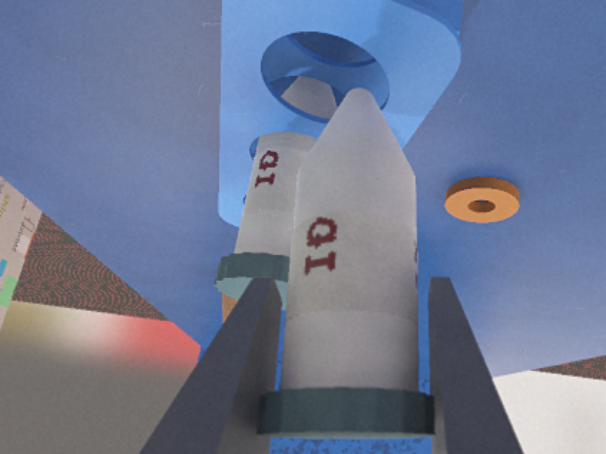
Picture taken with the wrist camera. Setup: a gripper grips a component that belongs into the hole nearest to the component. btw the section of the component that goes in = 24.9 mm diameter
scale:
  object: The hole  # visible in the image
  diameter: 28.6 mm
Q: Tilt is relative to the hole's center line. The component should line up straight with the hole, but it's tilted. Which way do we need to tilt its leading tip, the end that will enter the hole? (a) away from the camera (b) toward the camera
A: b

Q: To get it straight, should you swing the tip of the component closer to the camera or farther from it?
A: closer

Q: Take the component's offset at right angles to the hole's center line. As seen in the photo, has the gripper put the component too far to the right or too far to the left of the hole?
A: It has put it too far to the right.

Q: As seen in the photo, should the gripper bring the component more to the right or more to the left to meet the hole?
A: It should bring it more to the left.

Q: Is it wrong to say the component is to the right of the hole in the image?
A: No

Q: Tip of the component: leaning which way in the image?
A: Left

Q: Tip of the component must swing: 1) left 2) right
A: 2

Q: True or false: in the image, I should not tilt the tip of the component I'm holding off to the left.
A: True

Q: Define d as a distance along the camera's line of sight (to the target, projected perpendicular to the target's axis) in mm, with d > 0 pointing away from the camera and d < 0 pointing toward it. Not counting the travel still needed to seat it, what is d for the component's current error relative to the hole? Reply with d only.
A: 1.3

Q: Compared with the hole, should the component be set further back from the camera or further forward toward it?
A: Further forward

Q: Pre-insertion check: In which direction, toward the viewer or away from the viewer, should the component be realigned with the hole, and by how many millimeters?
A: Toward the viewer, 1.3 mm
